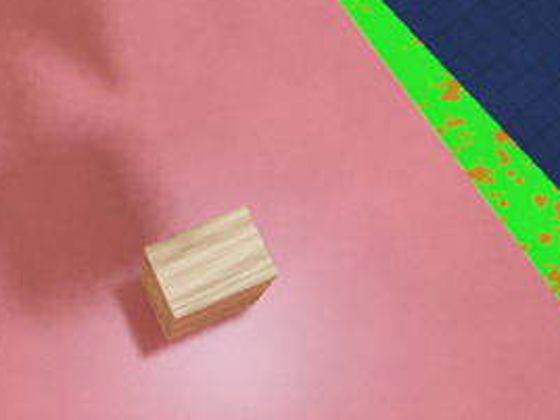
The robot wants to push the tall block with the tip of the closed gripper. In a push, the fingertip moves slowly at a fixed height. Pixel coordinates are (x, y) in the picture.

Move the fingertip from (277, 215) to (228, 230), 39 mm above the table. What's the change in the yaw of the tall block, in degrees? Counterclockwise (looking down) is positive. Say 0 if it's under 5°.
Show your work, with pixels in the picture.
In the picture, it goes mostly left.
The center of mass is at (203, 278).
The push's line passes above the center of mass.
Pushing left, above the center of mass, turns it counterclockwise.
Answer: 14
